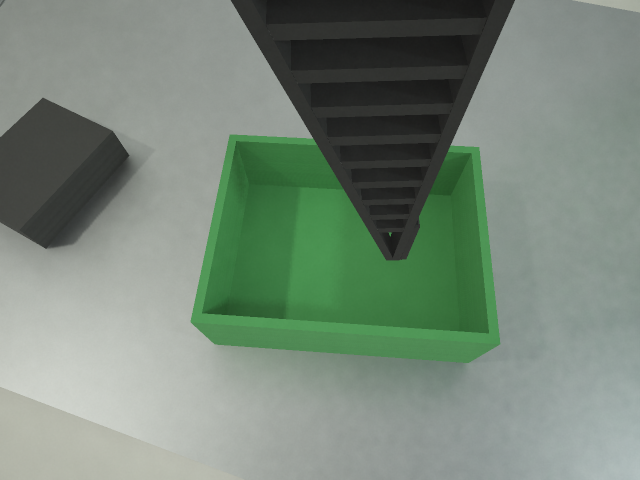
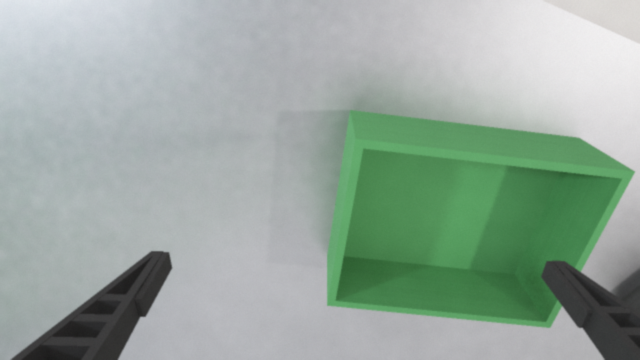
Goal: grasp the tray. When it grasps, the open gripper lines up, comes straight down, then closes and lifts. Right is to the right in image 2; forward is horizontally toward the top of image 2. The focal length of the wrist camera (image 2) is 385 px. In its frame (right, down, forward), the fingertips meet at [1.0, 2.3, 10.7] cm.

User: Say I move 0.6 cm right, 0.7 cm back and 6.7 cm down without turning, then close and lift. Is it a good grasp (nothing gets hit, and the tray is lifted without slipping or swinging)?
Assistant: No

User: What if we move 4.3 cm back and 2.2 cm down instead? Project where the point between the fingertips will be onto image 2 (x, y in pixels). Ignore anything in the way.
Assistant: [347, 317]

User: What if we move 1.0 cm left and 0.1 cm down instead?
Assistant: [321, 260]
